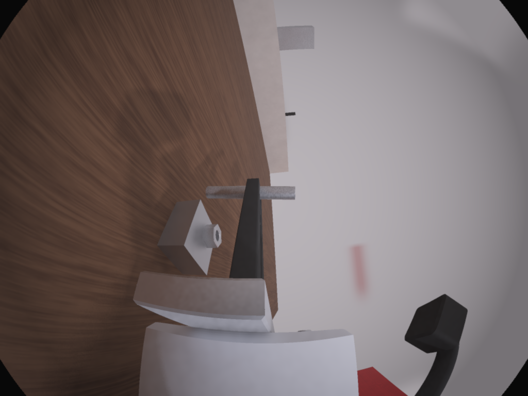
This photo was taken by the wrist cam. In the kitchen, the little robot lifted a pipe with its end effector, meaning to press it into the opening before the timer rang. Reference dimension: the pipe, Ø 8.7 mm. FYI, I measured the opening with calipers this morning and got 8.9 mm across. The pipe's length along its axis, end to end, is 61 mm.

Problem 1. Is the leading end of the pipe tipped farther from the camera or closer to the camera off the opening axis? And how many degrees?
Farther, 4°
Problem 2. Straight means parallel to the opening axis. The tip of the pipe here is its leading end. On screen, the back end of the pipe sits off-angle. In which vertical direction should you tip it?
Up
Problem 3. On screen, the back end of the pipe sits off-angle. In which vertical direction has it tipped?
Down
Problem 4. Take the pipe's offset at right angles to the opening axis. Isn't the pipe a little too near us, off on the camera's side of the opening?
Yes
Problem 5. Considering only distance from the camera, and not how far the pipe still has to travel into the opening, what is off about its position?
It is too close to the camera
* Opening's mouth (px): x=217, y=235
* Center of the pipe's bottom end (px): x=208, y=192
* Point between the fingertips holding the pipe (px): x=254, y=190
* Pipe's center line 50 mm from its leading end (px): x=279, y=192
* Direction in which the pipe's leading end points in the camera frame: [-0.98, -0.02, 0.17]
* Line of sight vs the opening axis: 70°
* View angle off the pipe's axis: 64°
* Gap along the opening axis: 1.8 mm
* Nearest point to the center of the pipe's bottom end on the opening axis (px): x=220, y=235
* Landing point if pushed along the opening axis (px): x=206, y=192
